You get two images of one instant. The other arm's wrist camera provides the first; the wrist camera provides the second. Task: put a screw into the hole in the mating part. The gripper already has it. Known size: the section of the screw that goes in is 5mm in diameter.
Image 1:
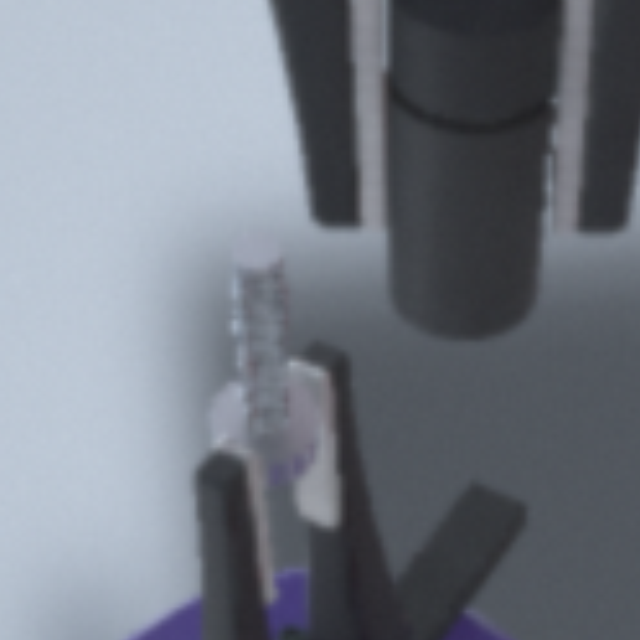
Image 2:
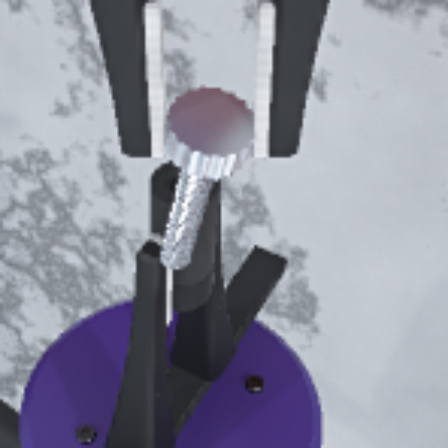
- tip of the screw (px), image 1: (257, 249)
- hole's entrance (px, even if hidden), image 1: (462, 289)
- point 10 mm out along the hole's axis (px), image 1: (459, 369)
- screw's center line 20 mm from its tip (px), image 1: (262, 366)
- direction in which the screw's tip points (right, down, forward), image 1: [0.07, -0.51, -0.86]
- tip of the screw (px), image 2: (174, 257)
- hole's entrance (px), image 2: (184, 182)
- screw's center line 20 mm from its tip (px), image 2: (194, 186)
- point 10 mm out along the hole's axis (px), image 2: (186, 143)
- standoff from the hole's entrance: 4.5 mm
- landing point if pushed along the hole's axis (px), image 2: (174, 273)
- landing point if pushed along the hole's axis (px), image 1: (254, 213)

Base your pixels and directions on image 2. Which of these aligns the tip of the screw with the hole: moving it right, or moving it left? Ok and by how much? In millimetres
1.3 mm right

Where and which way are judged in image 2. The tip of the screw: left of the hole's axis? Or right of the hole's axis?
left

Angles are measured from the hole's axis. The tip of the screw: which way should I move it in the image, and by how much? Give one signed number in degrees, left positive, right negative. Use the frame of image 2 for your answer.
-7.4°

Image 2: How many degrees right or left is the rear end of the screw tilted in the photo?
7.4° right.

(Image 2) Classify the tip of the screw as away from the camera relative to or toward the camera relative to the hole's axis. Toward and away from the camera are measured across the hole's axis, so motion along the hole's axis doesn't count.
toward

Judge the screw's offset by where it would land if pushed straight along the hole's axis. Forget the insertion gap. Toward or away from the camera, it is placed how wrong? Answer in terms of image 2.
Too much toward the camera

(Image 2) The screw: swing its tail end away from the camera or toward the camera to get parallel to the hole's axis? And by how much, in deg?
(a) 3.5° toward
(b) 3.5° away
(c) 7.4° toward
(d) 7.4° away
d
